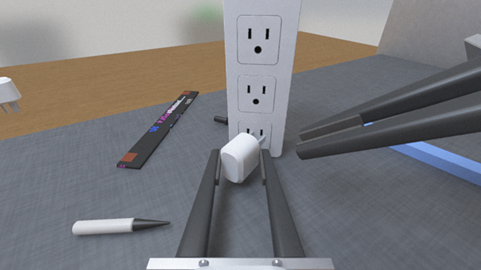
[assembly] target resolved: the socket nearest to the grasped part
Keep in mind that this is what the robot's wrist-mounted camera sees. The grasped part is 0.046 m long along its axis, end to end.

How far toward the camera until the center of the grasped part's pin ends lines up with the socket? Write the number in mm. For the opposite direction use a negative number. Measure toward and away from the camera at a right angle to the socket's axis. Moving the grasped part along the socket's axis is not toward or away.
1.0

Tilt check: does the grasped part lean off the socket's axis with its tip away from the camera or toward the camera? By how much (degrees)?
3° toward

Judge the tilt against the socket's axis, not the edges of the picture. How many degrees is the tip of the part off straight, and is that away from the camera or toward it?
3°, toward the camera

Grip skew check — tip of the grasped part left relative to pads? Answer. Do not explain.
No

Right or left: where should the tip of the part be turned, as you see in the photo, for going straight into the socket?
left

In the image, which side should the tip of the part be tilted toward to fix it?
Left
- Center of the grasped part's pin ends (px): (259, 139)
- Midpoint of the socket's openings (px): (254, 136)
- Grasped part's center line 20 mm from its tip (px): (247, 150)
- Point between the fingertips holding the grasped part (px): (240, 151)
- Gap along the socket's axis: 3.2 mm
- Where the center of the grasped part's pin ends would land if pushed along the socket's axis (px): (259, 138)
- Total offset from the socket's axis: 4.8 mm
